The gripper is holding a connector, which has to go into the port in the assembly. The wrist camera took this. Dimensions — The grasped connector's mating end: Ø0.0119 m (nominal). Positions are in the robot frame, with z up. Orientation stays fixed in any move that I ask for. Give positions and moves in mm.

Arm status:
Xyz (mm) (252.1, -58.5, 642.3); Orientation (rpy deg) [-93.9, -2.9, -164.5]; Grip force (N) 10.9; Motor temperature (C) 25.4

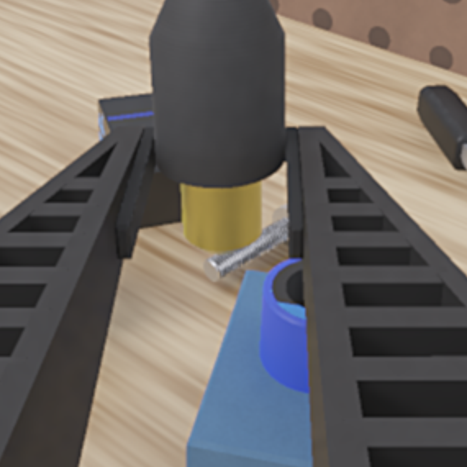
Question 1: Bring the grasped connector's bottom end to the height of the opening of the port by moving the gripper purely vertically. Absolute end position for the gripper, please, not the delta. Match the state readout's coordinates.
(252.1, -58.5, 621.7)
